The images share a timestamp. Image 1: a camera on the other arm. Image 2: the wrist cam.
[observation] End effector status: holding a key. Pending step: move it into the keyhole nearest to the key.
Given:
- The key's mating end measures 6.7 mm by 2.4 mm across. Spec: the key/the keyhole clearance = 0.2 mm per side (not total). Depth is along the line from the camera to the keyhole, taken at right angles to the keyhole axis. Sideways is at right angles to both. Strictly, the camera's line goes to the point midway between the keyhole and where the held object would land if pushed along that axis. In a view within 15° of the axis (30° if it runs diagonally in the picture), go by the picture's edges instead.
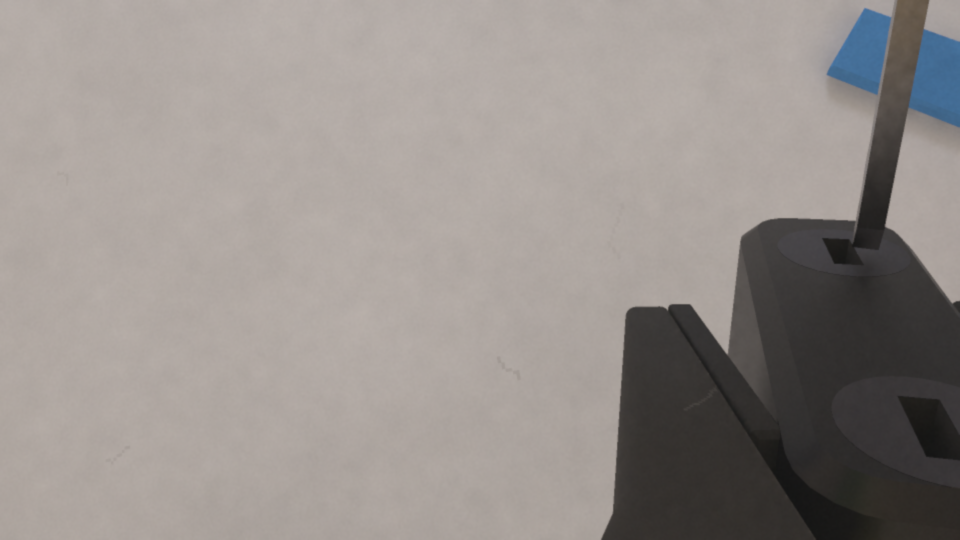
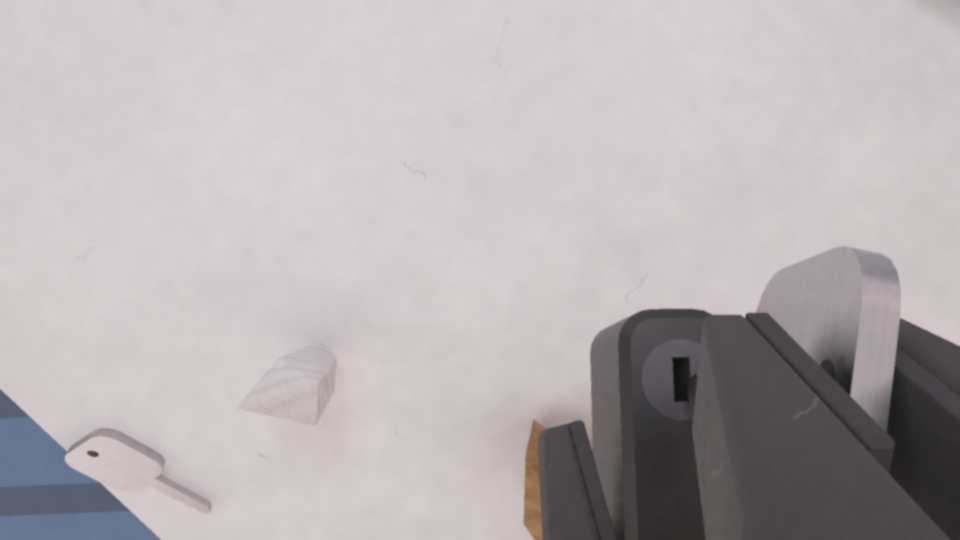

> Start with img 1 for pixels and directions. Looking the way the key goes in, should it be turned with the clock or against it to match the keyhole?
Against it

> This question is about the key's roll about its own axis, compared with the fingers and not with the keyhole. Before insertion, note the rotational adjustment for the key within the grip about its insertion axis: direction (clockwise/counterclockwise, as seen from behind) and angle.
Counterclockwise, 12°

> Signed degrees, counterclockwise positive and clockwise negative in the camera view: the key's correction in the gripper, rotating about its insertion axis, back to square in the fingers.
12°

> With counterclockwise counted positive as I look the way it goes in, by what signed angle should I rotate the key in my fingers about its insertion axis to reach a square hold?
12°

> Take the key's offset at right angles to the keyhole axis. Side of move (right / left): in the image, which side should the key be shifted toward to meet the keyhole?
Left

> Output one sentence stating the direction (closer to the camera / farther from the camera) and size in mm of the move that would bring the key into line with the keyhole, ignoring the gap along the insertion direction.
Move it 0.7 mm farther from the camera.

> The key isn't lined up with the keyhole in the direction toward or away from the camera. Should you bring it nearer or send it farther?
Farther

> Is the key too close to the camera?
Yes.
